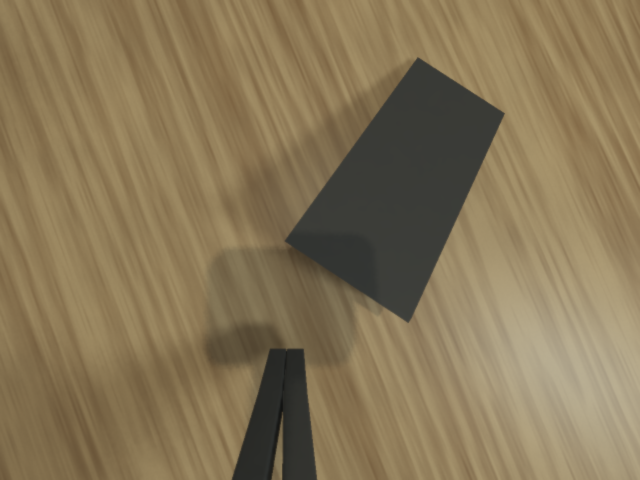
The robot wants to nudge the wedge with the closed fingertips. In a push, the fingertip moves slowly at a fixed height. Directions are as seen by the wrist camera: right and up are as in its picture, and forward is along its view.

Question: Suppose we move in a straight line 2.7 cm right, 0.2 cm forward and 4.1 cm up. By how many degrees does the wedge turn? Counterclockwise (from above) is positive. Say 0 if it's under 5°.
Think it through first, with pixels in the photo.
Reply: The push goes from [287, 355] to [349, 261].
In the photo, it goes mostly up.
The center of mass is at [388, 201].
The push's line passes through the center of mass.
Pushing up, through the center of mass, slides it with almost no turn.
Answer: 0
